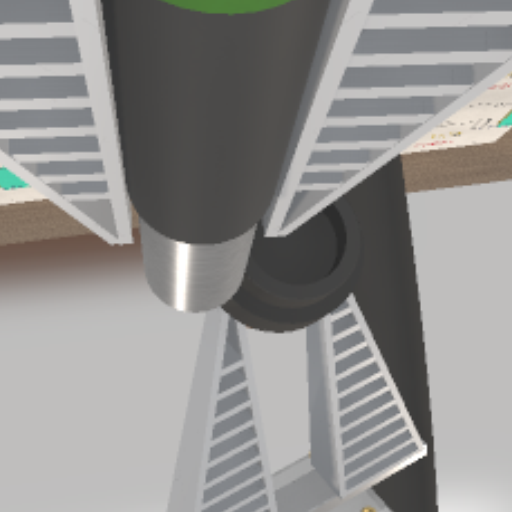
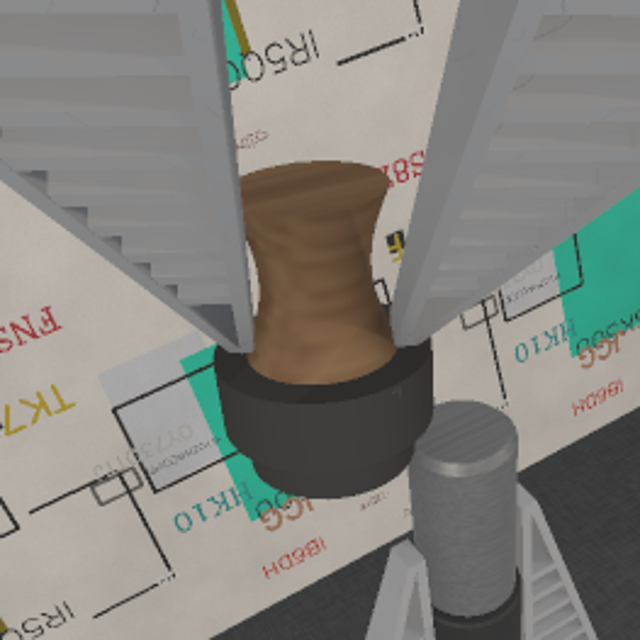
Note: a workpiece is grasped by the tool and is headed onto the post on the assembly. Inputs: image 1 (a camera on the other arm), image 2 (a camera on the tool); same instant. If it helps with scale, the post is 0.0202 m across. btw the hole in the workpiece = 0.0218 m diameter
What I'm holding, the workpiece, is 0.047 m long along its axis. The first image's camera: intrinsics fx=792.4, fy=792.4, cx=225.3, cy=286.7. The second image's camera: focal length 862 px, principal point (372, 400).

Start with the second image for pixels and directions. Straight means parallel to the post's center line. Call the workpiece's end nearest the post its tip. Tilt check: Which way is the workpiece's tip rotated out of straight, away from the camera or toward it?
The tip is rotated 7.3° toward the camera.
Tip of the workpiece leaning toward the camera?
Yes
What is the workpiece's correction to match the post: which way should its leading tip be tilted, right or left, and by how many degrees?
Right, 2.2 degrees
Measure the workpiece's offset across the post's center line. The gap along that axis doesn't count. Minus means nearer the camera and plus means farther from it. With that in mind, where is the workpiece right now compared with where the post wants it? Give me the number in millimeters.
-4.2 mm
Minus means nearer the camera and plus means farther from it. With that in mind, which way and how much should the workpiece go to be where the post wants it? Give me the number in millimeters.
+4.2 mm
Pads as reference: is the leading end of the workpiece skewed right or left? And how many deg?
right, 4.5 degrees
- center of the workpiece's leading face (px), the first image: (296, 234)
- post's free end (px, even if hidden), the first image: (194, 266)
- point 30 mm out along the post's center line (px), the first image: (191, 307)
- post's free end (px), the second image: (460, 430)
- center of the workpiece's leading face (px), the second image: (333, 449)
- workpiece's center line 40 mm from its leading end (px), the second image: (310, 229)
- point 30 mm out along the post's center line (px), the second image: (455, 287)
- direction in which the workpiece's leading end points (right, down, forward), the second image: [0.06, 0.85, 0.53]
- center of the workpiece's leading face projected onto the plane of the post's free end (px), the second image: (334, 459)
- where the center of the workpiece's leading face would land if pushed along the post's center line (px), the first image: (298, 230)
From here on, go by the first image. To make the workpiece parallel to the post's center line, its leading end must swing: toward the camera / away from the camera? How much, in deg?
away, 3.6 degrees
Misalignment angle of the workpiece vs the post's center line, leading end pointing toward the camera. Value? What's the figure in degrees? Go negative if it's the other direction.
3.6
